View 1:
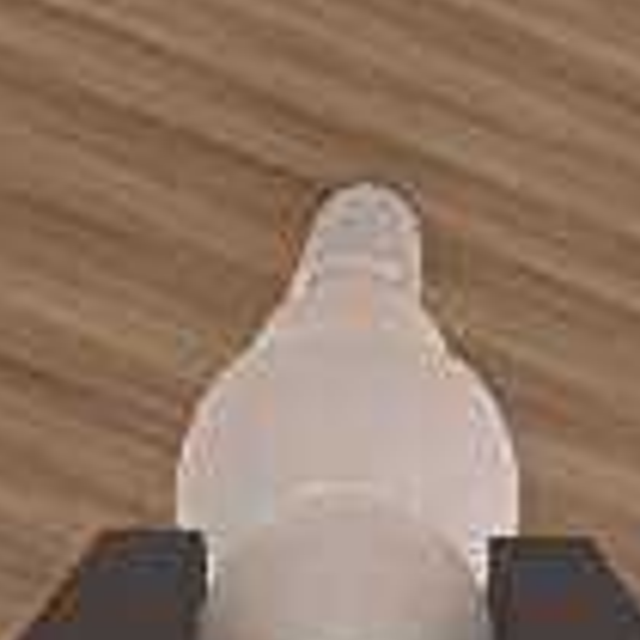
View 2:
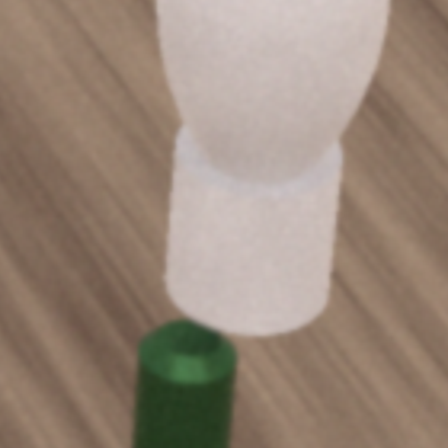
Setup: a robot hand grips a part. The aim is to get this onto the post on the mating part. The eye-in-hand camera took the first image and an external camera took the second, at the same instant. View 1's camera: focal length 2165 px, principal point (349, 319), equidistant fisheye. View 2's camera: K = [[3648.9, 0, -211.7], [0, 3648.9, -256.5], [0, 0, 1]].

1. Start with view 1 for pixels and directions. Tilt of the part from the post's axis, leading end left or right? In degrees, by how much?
Left, 1.3 deg
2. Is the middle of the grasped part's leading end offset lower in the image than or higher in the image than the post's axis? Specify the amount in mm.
Higher, 7.0 mm
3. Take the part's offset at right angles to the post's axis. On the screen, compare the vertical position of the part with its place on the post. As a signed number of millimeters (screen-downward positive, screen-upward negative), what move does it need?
+7.0 mm
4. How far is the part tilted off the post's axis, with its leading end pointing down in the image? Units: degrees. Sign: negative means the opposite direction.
-1.0
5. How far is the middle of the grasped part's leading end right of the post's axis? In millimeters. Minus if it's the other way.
1.6
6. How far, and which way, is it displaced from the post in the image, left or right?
1.6 mm right
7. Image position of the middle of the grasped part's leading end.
(349, 378)
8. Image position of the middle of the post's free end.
(333, 444)
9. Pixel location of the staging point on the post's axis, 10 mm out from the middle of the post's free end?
(329, 470)
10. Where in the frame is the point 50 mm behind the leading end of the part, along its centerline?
(346, 537)
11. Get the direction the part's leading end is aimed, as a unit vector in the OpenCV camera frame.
[0.00, -0.18, 0.98]
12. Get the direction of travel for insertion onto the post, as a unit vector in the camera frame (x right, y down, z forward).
[0.03, -0.16, 0.99]
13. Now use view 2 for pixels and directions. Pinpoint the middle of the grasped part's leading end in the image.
(246, 286)
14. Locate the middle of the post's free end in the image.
(188, 337)
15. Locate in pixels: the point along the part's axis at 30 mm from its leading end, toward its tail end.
(267, 59)
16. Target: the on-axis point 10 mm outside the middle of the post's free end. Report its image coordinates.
(194, 262)
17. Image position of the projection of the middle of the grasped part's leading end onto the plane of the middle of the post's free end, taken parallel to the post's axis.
(243, 319)
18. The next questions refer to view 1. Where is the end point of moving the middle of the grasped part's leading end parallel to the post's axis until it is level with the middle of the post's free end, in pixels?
(350, 369)
